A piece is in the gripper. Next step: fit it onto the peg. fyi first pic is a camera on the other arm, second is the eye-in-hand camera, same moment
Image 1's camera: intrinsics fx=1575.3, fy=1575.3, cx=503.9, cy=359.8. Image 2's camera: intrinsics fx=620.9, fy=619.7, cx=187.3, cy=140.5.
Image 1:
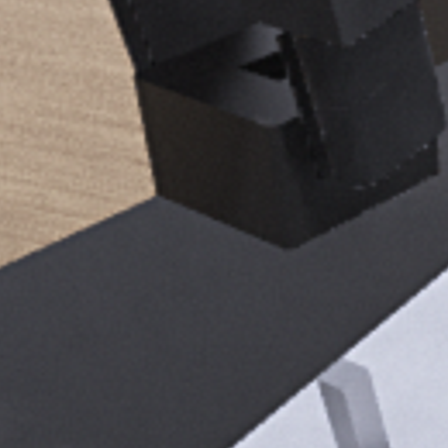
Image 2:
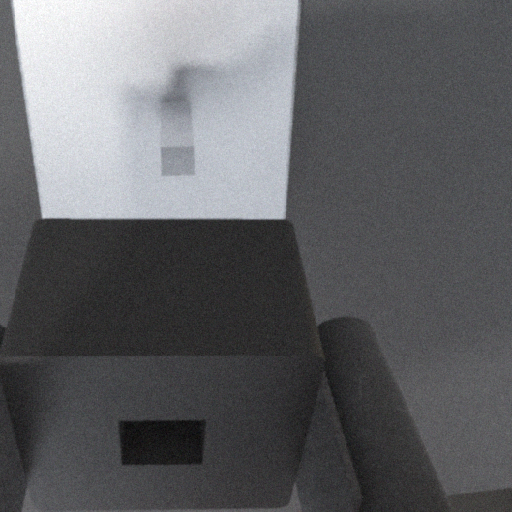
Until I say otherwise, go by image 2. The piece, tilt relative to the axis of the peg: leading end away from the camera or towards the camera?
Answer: Towards

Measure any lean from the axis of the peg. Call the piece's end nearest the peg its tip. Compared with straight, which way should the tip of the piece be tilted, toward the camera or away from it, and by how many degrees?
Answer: Away from the camera, 8°

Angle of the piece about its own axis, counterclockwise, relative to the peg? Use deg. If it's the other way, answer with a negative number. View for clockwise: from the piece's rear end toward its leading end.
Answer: -2

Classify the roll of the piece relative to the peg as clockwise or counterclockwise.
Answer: Clockwise

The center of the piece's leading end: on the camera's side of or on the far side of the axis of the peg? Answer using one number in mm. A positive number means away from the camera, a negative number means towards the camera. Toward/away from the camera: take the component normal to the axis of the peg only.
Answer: 0.1

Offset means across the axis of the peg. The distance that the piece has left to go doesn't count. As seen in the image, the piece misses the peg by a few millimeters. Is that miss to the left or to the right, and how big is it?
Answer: To the left, 2.9 mm

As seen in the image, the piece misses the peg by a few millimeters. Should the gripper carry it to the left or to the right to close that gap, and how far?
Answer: To the right, 2.9 mm

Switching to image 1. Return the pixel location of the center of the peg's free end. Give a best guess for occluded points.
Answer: [342, 373]

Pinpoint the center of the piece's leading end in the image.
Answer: [298, 183]

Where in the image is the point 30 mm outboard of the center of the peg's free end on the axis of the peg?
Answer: [305, 243]

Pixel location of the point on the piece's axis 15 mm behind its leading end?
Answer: [287, 100]

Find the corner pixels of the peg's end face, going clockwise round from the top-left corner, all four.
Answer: [316, 378], [341, 357], [368, 368], [343, 390]

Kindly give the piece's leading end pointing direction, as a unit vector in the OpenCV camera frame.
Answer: [0.06, 0.84, 0.54]

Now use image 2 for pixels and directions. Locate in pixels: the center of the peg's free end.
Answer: [177, 161]

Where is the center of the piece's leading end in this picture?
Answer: [163, 303]

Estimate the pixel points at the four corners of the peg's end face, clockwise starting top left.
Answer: [160, 146], [194, 146], [194, 175], [161, 176]

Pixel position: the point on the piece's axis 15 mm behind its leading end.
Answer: [162, 395]

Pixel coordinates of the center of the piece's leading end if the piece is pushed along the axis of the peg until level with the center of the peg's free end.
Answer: [163, 161]

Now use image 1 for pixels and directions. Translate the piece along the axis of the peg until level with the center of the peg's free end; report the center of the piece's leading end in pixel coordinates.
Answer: [353, 378]

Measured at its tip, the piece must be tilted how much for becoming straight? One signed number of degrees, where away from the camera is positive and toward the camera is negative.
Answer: +4°

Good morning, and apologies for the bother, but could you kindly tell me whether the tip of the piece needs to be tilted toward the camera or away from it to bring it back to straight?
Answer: Away
